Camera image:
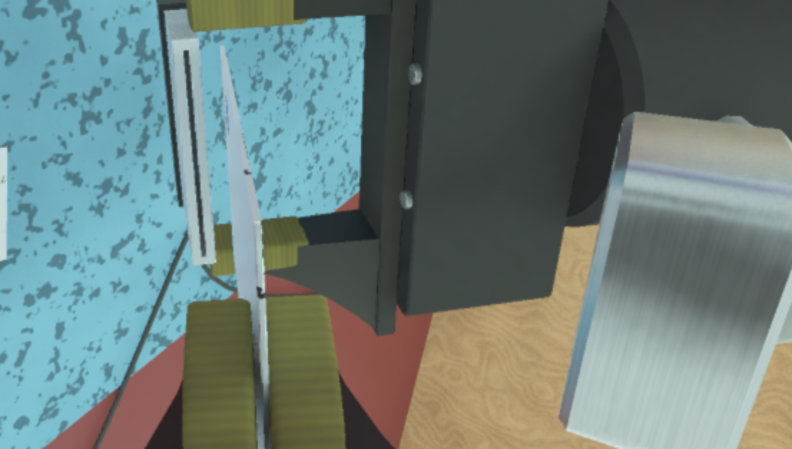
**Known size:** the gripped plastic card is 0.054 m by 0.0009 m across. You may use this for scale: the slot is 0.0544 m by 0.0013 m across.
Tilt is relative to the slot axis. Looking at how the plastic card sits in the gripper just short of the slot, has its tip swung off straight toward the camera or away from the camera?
Its tip has swung 2° away from the camera.

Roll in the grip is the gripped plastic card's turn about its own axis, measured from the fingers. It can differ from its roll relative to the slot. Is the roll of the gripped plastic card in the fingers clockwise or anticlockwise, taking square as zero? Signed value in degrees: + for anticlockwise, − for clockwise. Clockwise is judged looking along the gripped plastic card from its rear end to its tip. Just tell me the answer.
0

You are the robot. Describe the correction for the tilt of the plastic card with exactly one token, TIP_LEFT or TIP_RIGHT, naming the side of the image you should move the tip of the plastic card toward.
TIP_LEFT

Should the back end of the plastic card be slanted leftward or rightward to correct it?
It should be slanted rightward.

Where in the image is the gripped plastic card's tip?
[229, 156]

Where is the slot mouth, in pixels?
[195, 161]

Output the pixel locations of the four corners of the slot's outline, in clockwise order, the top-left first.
[183, 55], [189, 54], [206, 253], [201, 254]

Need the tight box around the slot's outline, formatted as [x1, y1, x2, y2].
[183, 54, 206, 254]

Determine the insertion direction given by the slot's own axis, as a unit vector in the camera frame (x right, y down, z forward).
[-0.17, -0.42, 0.89]

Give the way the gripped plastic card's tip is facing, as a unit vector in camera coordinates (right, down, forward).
[-0.09, -0.40, 0.91]

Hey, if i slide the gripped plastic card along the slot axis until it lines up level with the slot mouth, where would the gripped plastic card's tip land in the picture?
[228, 155]

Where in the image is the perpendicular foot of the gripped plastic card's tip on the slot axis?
[196, 163]
